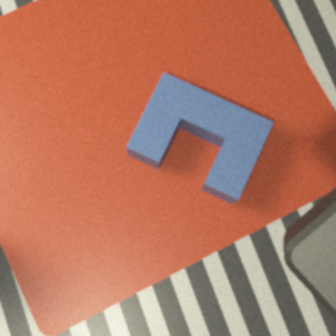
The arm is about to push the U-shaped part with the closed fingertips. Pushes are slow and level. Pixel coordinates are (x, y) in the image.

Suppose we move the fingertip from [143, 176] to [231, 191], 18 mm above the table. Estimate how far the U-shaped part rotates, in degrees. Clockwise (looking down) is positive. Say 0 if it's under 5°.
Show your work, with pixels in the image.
In the image, it goes mostly right.
The center of mass is at [200, 134].
The push's line passes below the center of mass.
Pushing right, below the center of mass, turns it counterclockwise.
Answer: -22
